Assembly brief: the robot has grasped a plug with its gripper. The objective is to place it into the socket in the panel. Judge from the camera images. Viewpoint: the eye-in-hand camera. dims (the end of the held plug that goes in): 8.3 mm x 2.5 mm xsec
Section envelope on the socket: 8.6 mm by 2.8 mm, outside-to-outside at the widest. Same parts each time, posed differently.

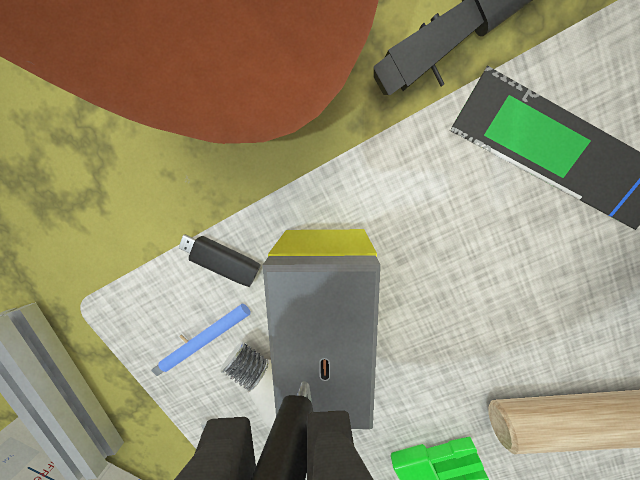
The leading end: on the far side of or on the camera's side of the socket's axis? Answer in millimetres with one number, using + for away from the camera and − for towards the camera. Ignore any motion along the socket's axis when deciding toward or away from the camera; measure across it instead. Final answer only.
-2.2

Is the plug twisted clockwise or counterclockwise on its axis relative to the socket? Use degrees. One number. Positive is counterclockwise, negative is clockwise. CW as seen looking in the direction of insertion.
6

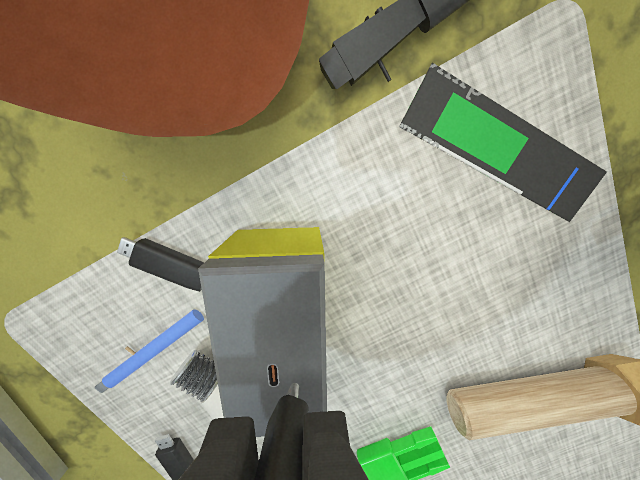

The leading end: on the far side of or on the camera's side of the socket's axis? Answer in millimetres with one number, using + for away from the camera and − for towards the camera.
-1.7

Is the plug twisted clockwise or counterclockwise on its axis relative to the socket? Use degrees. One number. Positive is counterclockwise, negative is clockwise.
-25

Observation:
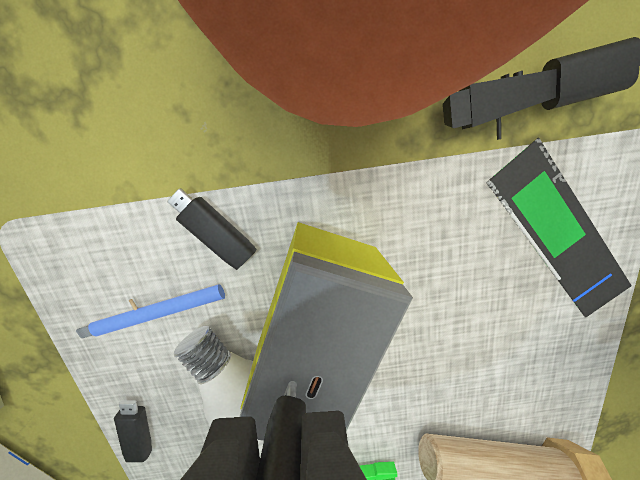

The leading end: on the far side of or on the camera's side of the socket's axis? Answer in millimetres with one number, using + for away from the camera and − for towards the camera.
-2.5

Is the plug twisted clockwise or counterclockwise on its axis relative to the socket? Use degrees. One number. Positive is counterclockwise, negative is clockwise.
0

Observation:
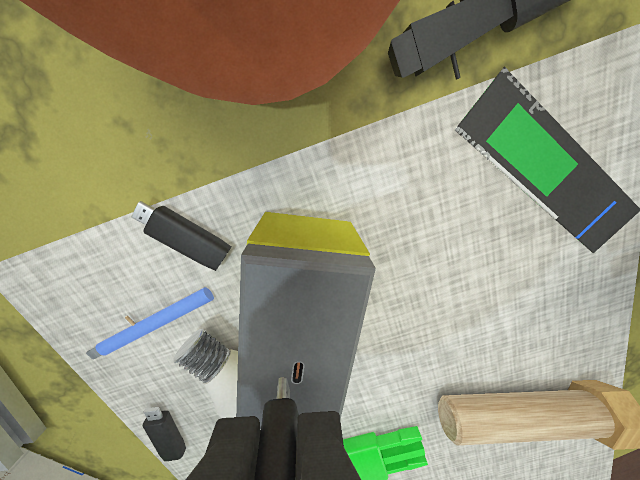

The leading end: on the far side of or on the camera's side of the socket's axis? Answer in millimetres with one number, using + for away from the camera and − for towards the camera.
-1.6

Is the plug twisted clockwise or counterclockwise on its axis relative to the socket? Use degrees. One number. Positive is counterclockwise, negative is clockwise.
13

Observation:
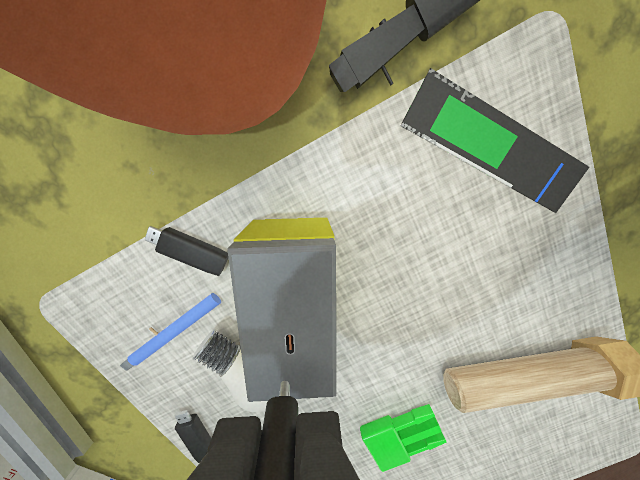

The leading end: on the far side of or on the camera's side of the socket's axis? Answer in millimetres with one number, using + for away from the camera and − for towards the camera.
0.0

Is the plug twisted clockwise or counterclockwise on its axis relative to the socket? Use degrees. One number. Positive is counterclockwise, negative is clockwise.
0

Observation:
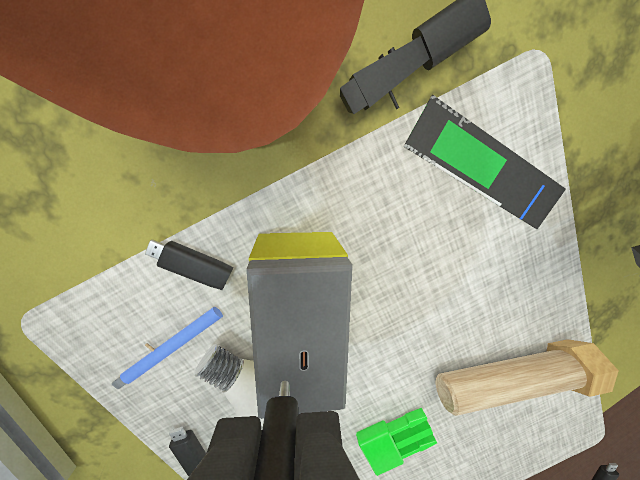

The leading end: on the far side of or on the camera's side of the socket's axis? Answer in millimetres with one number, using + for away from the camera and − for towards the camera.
-7.2

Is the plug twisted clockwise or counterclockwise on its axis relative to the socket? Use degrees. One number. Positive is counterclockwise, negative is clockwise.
2

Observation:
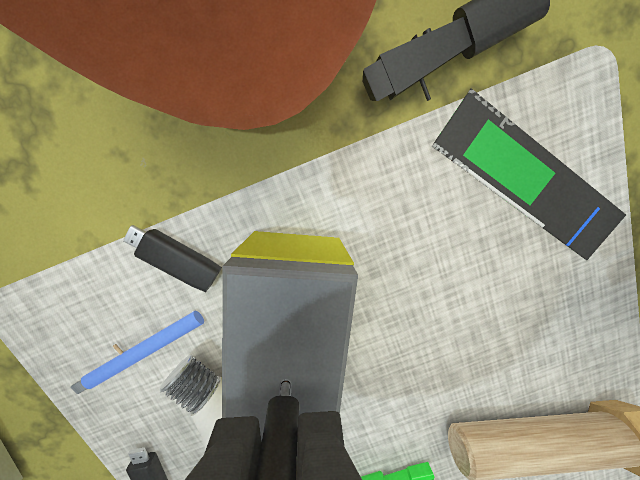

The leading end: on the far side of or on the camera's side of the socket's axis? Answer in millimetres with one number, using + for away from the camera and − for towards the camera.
0.1

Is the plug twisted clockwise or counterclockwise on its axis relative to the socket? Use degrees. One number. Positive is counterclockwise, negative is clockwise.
0

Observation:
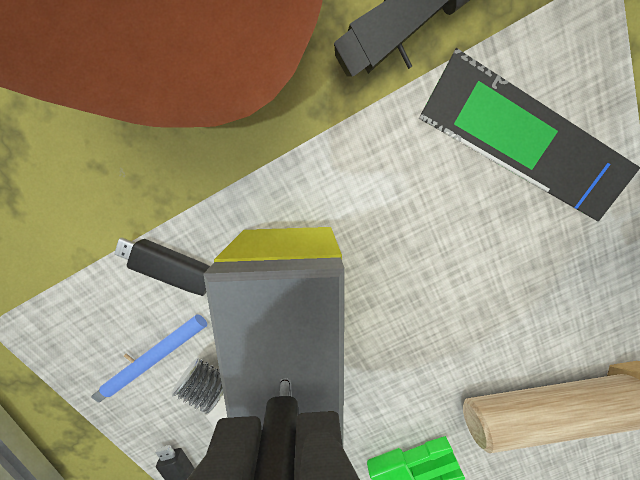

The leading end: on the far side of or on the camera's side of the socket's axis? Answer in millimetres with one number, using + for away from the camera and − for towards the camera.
0.0

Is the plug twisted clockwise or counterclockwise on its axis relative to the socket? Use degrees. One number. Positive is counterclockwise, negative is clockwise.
0
